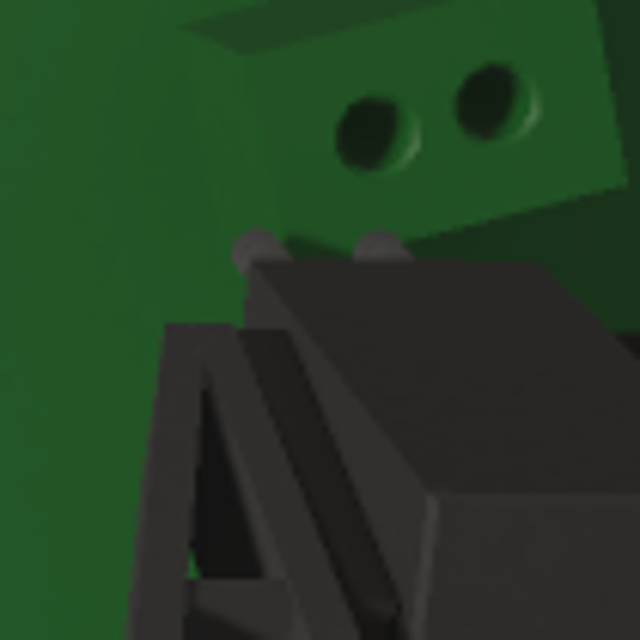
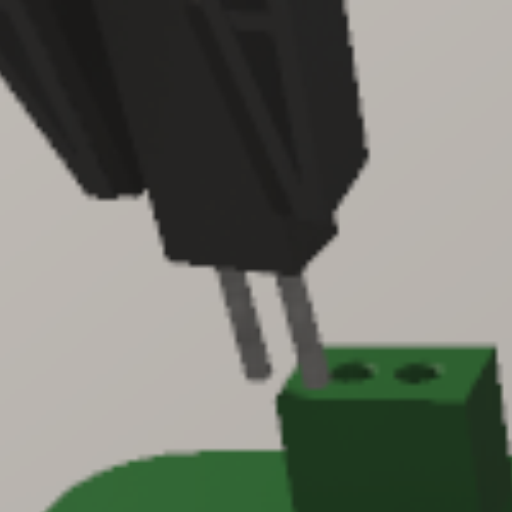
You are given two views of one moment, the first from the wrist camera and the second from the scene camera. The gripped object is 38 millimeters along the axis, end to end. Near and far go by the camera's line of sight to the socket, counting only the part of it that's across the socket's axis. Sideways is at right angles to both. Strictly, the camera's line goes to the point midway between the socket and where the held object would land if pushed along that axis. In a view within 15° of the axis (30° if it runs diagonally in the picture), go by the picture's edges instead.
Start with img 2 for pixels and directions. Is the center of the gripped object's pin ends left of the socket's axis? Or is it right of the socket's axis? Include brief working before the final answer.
Tip at (288, 378), socket at (386, 372)
Gap along the axis ≈ 1.3 mm
Pushed straight in, it lands at (290, 394)
Its miss has a component of 97.4 px left
Scale that way ≈ 13.54 px/mm
Offset = 97.4 / 13.54 = 7.2 mm
=> Left
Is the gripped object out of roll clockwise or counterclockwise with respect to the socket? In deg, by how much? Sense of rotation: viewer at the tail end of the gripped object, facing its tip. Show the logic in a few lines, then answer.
Across its tip, its midline runs from (248, 373) to (328, 383)
Matched to the socket, that would run from (243, 380) to (333, 376)
So it's rolled about 15° clockwise
=> 15° clockwise
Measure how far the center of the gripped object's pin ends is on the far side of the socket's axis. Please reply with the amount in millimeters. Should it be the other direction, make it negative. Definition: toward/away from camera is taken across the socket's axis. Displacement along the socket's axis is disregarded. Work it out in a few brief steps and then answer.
Img 2: tip at (288, 378), socket at (386, 372)
Img 1: tip at (316, 252), socket at (437, 120)
Let g be the gap along the axis, d the offset away from img 2's camera, and s the offset to the right in img 2
s ≈ -7.2 mm
In img 2 it looks 0.5 mm out along the axis: 0.91 g + 0.41 d = 0.5
In img 1 it looks -2.1 mm out along the axis: 0.32 g - 0.79 d + 0.52 s = -2.1
Solving: g = 1.3 mm, d = -1.6 mm
=> -1.6
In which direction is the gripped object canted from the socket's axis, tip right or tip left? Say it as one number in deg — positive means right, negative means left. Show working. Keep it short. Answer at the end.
Tip at (288, 378)
20 mm back along its center line: (223, 139)
If it were straight, that would be at (247, 125)
The difference has a component of 25.4 px left
At about 14.1 px/mm, that's 25.4 / 14.1 = 1.8 mm
Its tail end leans asin(1.8 / 20) = 5° that way, so its tip points right
=> 5
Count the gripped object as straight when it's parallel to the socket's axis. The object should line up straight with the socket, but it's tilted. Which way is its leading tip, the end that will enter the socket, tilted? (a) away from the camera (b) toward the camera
a
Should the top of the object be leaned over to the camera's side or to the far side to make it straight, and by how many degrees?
To the far side, 5 degrees.
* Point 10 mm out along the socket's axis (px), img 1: (515, 154)
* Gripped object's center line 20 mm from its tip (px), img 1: (445, 408)
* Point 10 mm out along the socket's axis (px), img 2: (367, 248)
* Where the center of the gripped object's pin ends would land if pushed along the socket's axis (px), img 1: (308, 247)
